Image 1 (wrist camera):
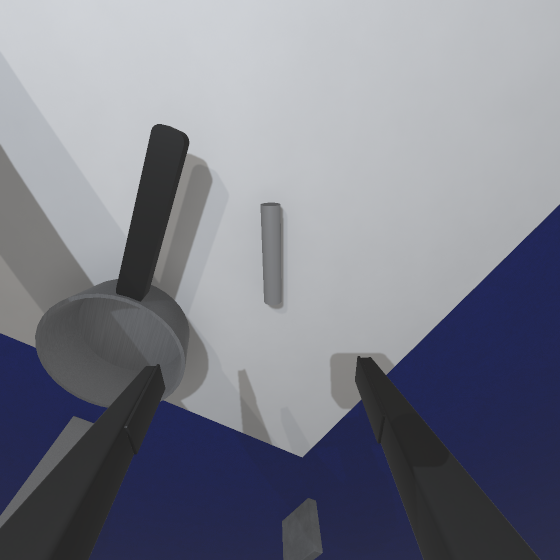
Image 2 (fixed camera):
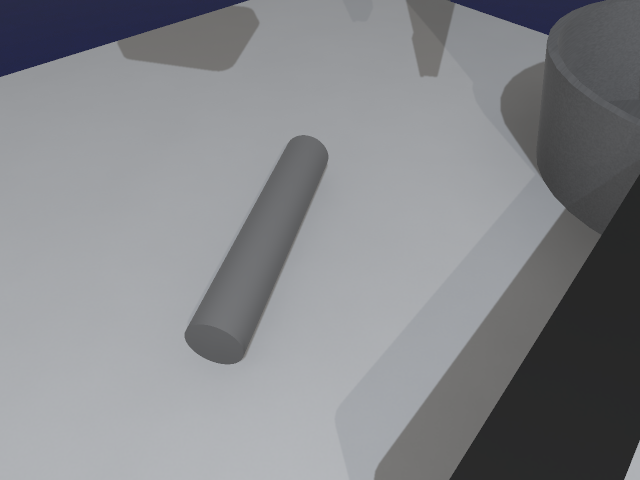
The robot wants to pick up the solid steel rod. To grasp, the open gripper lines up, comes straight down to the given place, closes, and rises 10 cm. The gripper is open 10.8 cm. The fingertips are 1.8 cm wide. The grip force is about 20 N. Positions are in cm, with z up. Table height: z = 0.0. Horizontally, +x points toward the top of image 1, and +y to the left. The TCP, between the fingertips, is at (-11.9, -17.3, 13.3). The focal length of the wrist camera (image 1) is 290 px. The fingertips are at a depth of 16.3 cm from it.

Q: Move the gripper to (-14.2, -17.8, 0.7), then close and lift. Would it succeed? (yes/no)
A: yes

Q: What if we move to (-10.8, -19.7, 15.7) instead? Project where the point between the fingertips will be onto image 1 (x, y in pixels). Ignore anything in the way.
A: (308, 391)

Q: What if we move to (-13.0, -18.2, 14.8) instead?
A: (276, 409)

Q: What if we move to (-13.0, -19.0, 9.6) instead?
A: (286, 346)

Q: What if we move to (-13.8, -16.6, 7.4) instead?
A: (254, 339)
